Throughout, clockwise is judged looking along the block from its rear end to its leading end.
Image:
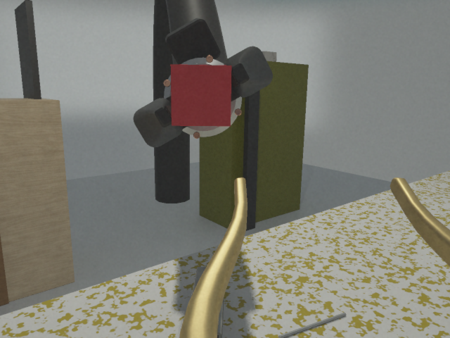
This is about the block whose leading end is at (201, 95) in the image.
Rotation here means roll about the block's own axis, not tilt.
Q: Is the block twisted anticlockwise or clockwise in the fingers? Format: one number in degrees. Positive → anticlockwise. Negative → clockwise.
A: 30
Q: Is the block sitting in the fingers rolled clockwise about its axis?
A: no
